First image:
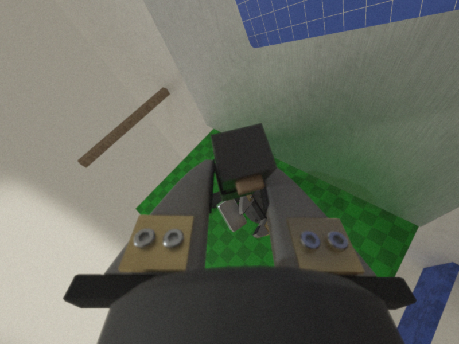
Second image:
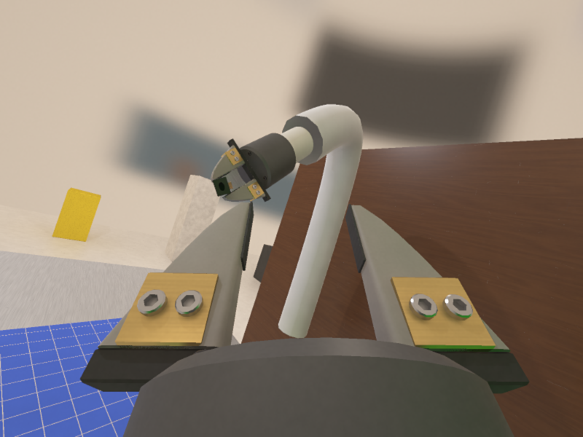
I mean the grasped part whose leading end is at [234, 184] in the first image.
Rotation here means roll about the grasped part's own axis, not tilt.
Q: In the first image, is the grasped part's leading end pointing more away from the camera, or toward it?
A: Away
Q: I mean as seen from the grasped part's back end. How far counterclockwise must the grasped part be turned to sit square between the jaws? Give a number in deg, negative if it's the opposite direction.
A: -16
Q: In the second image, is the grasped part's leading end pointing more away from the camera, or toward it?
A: Toward
